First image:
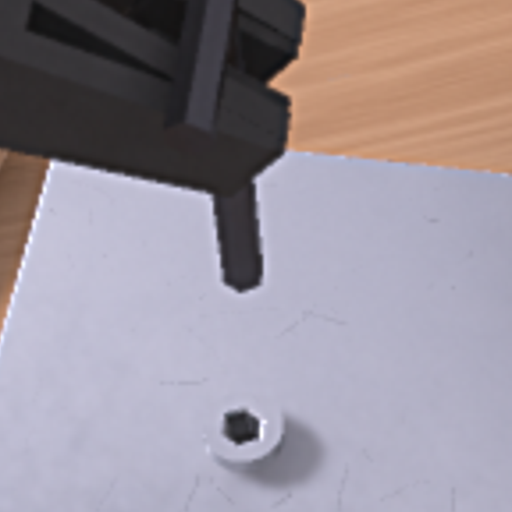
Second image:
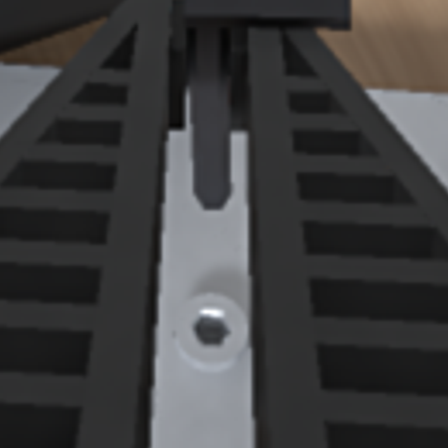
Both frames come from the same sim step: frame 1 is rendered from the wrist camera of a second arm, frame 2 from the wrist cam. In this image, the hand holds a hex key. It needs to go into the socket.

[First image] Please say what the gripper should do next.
Roll the hex key 3 degrees clockwise, as seen from its rear end. Shift the hex key 2 mm left and 1 mm away from the camera. Then guide it straight in.
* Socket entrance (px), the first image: [242, 426]
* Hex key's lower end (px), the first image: [243, 277]
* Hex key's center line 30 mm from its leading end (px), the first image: [220, 79]
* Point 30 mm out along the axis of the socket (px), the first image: [222, 274]
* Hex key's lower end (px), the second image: [212, 195]
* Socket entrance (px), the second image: [211, 328]
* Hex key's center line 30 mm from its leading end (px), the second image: [208, 54]
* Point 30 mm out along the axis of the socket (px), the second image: [207, 216]
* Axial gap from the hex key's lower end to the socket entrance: 31 mm
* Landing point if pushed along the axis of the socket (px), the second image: [216, 311]
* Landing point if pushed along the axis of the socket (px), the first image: [261, 432]
